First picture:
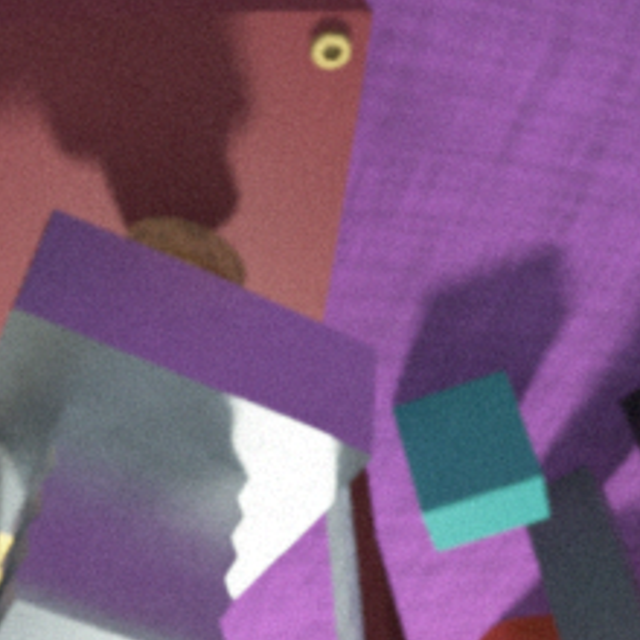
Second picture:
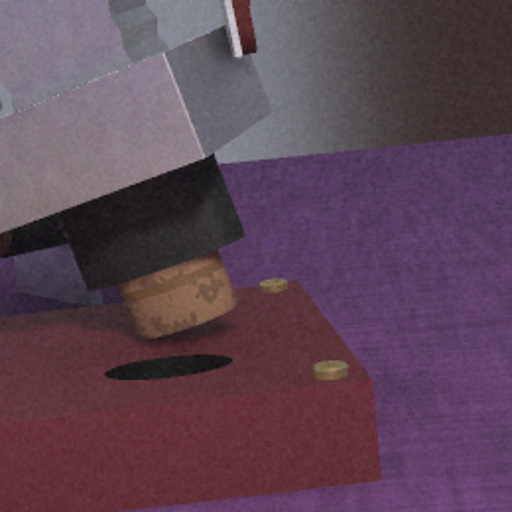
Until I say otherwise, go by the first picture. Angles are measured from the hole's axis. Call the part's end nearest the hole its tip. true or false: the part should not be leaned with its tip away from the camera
true

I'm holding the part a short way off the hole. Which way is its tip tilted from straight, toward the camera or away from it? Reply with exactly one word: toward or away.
away

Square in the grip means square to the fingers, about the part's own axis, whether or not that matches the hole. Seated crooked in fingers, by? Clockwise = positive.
+22°

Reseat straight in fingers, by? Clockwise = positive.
-22°

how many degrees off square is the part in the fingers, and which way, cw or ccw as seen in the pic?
22° cw

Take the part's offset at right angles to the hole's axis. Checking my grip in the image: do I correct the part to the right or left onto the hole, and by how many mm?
Left, 7.0 mm

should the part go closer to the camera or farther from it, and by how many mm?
farther from the camera, 17.0 mm

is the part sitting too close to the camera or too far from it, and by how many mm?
too close to the camera, 17.0 mm

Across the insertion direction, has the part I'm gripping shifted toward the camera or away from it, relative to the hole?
It has shifted toward the camera.

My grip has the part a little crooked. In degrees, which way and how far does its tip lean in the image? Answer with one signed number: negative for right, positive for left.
-15°

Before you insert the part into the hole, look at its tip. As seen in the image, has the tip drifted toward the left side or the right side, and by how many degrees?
The right side, 15 degrees

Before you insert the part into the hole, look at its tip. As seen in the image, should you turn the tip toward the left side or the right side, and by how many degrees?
The left side, 15 degrees

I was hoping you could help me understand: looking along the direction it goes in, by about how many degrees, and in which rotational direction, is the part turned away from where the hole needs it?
22° clockwise

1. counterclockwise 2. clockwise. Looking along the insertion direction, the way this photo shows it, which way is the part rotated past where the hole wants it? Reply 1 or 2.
2
